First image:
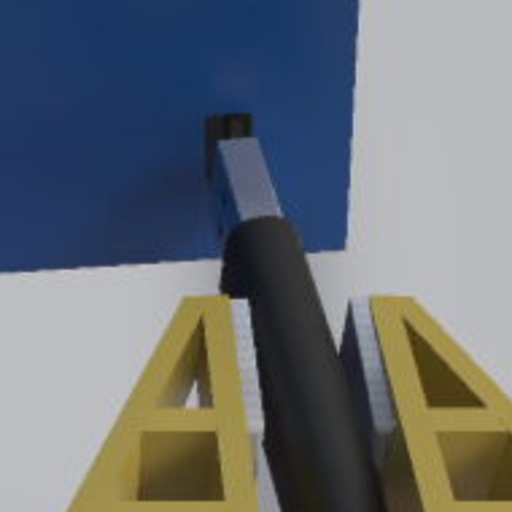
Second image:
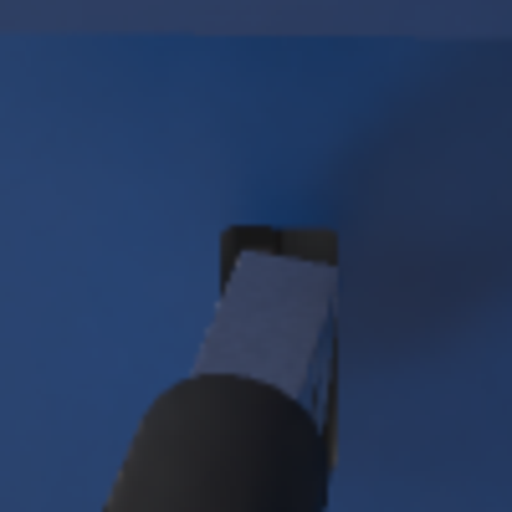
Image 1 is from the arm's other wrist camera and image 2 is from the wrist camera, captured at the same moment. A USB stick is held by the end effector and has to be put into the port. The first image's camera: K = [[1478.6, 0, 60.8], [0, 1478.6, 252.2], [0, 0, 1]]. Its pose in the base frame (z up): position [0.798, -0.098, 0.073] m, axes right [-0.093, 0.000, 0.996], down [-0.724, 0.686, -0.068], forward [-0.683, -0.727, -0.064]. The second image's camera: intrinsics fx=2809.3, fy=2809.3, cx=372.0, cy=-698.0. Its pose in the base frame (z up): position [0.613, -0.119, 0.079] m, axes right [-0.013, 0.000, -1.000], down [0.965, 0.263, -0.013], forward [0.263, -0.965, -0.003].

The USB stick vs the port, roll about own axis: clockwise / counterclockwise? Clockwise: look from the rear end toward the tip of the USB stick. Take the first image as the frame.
Clockwise
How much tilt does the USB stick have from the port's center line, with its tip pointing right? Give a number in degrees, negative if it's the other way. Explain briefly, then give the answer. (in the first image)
Tip at (230, 174)
30 mm back along its center line: (298, 395)
If it were straight, that would be at (256, 374)
The difference has a component of 39.0 px right
At about 10.29 px/mm, that's 39.0 / 10.29 = 3.8 mm
Its rear end leans asin(3.8 / 30) = 7° that way, so its tip points left
Final answer: -7
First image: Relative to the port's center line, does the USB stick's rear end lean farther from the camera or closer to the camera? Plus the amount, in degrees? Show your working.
If it were straight, the USB stick would be seen about 41° from end-on
It's seen about 50° from end-on
Its rear end leans 50 - 41 = 9° farther from the camera, so its tip points closer to the camera
Final answer: 9° farther
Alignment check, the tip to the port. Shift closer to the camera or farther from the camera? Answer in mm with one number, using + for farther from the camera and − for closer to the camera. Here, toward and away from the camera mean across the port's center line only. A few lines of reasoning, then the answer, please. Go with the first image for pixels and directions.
The first image: tip at (230, 174), port at (229, 158)
The second image: tip at (276, 385), port at (278, 353)
Let g be the gap along the axis, d the offset away from the first image's camera, and s the offset to the right in the first image
s ≈ 0.0 mm
In the first image it looks 1.8 mm out along the axis: 0.64 g + 0.76 d = 1.8
In the second image it looks 1.3 mm out along the axis: 0.58 g - 0.81 d + 0.1 s = 1.3
Solving: g = 2.6 mm, d = 0.2 mm
Final answer: -0.2
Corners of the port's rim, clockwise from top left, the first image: (204, 115), (252, 112), (252, 199), (207, 202)
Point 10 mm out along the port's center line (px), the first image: (236, 217)
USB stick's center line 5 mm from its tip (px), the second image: (256, 446)
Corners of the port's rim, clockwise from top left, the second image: (218, 225), (339, 227), (336, 477), (219, 476)
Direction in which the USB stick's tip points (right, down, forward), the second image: [0.14, -0.12, 0.98]
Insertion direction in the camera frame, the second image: [0.00, -0.26, 0.96]
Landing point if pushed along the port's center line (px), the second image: (278, 349)
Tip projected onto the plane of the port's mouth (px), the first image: (229, 159)
